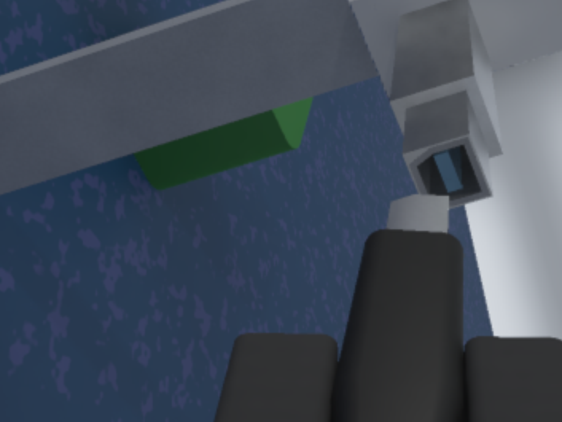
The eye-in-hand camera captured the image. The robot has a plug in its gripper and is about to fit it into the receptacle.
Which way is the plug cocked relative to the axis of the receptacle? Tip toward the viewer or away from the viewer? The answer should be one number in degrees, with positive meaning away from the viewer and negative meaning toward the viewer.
6
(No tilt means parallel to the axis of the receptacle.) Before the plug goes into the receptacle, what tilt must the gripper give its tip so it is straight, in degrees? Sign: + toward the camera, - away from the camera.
+6°
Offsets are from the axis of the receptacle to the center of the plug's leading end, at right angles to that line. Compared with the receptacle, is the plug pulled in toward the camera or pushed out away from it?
Pulled in
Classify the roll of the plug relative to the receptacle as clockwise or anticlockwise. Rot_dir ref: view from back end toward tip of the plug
Clockwise
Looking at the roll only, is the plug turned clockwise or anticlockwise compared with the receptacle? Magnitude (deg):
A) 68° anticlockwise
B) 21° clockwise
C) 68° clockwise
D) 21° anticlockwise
B
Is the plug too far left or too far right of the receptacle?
left
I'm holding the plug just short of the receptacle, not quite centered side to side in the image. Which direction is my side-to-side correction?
Rightward.
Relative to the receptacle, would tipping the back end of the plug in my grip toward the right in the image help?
Yes
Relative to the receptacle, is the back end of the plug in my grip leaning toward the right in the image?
No
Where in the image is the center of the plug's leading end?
[419, 222]
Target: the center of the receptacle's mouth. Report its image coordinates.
[448, 175]
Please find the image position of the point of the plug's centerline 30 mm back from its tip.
[399, 406]
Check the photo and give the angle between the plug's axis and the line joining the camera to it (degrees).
31°
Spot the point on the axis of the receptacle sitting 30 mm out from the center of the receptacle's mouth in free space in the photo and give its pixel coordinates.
[451, 338]
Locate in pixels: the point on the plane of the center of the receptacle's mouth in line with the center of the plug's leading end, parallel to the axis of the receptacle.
[421, 164]
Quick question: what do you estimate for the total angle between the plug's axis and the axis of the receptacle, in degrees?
6°
